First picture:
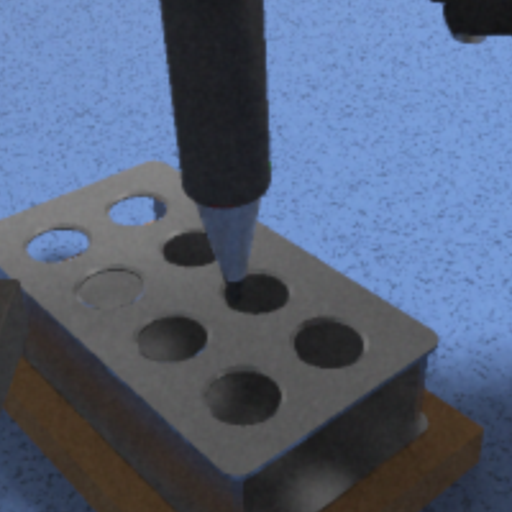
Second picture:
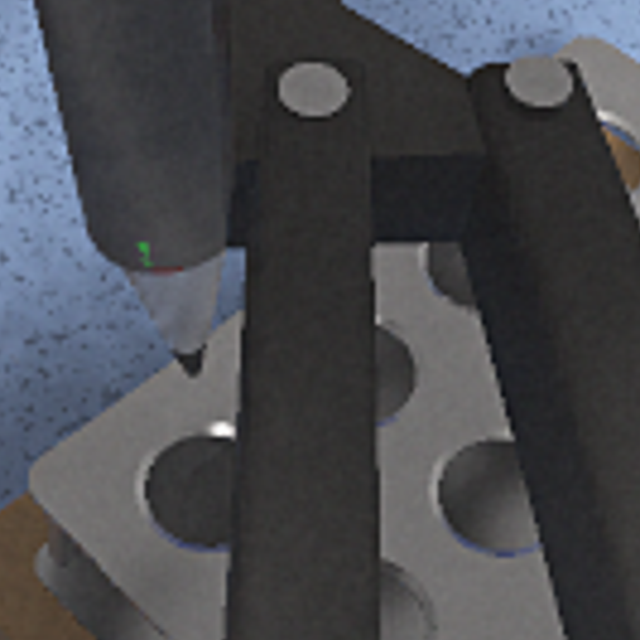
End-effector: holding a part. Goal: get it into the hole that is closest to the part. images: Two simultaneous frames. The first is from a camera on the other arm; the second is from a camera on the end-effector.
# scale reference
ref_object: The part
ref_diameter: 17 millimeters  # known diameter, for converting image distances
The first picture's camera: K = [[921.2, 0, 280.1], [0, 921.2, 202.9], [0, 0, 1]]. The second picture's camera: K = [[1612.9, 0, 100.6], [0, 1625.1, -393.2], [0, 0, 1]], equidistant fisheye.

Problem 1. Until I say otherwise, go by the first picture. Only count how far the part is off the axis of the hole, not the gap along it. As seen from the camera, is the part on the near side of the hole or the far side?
near
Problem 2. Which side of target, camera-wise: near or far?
Near.
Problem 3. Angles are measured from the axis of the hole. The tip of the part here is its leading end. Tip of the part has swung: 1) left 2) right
2
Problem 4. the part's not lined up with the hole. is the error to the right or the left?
to the left
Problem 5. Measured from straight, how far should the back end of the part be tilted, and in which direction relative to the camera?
8°, away from the camera
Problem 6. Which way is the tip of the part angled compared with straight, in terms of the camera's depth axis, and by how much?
Away from the camera, 8°
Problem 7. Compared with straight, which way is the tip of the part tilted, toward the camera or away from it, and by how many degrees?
Away from the camera, 8°
